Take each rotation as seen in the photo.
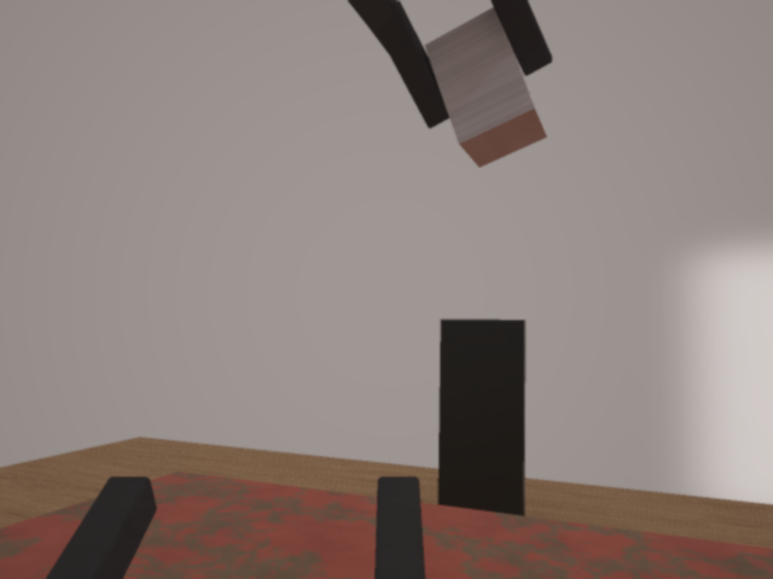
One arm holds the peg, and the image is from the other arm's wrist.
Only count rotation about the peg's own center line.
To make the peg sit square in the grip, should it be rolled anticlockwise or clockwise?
Anticlockwise

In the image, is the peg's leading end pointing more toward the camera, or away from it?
Toward

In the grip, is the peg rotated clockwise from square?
Yes
